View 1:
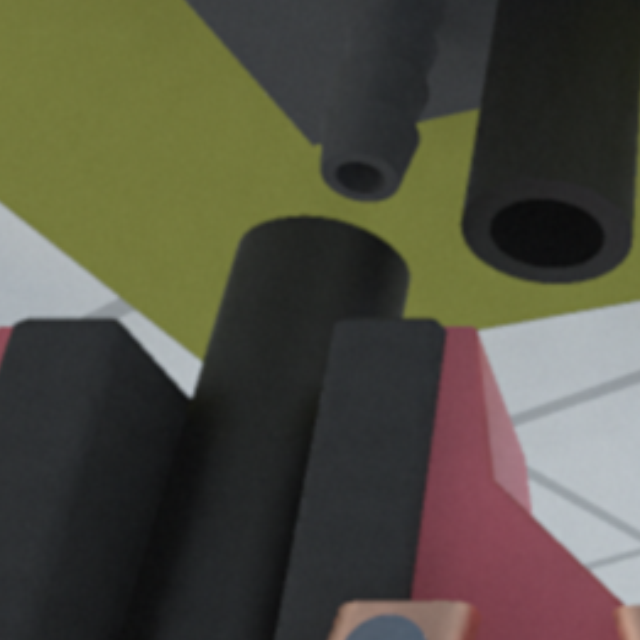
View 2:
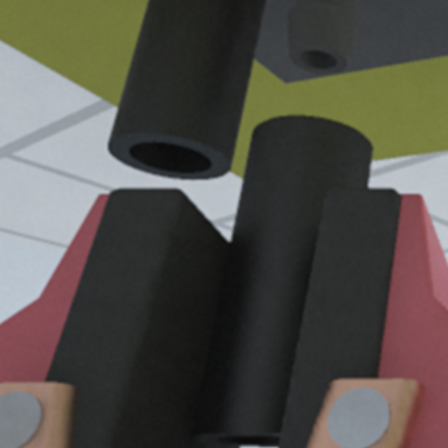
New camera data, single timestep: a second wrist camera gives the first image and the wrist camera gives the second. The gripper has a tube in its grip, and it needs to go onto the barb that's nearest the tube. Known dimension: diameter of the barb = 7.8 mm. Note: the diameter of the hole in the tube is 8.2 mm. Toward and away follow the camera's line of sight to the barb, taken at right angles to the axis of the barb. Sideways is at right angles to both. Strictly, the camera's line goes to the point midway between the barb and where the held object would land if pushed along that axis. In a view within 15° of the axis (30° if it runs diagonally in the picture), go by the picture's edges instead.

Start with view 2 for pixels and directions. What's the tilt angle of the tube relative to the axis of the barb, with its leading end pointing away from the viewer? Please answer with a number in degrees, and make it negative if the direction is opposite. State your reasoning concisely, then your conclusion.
If it were straight, the tube would be seen about 65° from end-on
It's seen about 65° from end-on
Its rear end leans 65 - 65 = 0°
=> 0
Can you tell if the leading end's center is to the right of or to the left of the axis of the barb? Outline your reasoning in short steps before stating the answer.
Leading end at [314, 140], barb at [318, 59]
Gap along the axis ≈ 9.5 mm
Pushed straight on, it lands at [326, 65]
Its miss has a component of 9.1 px to the right
Scale that way ≈ 9.58 px/mm
Offset = 9.1 / 9.58 = 0.9 mm
=> right
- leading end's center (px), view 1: [325, 264]
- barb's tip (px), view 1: [360, 178]
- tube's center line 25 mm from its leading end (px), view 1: [246, 588]
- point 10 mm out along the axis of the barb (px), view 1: [336, 279]
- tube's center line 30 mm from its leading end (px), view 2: [266, 432]
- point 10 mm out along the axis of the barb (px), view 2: [304, 140]
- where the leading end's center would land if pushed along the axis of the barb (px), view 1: [349, 168]
